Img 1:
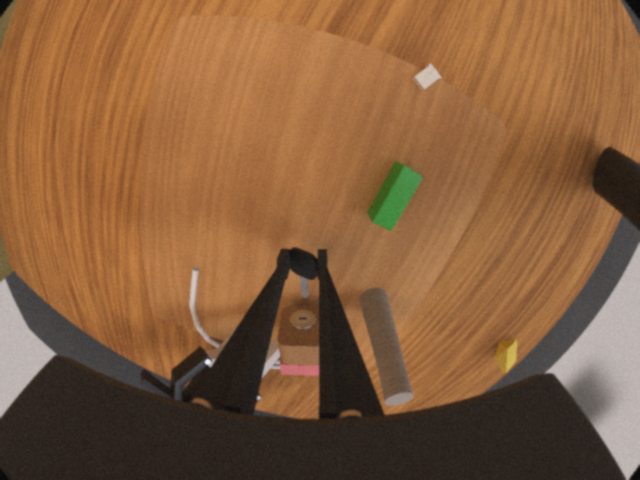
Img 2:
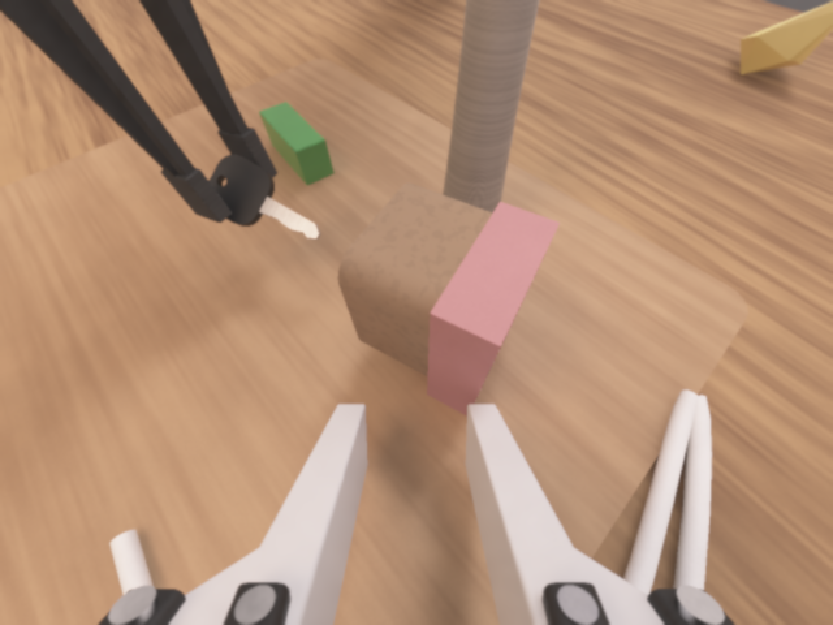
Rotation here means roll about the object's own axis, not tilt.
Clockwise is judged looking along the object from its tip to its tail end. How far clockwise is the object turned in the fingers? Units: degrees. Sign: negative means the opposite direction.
-30
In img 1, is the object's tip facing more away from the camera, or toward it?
Away
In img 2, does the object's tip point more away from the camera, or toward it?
Toward
